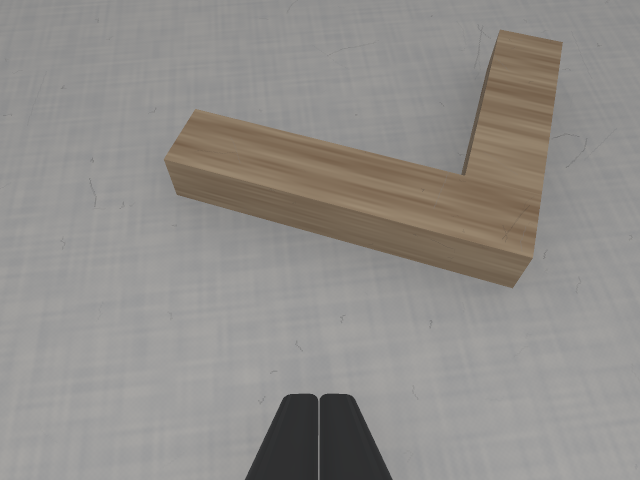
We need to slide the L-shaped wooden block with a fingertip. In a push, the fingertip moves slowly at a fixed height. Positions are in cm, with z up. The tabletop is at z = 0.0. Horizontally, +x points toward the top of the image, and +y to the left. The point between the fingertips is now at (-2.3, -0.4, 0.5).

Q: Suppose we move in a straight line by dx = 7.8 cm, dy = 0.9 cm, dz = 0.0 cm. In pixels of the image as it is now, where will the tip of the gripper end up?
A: (285, 112)

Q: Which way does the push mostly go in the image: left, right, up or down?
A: up

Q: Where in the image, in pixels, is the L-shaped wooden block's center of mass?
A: (415, 164)

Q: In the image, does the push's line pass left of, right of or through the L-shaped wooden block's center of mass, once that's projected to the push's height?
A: Left of it

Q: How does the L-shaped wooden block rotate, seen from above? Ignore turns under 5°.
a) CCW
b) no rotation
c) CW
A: c

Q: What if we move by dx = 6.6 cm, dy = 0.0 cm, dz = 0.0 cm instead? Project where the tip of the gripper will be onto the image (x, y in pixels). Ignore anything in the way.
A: (319, 146)
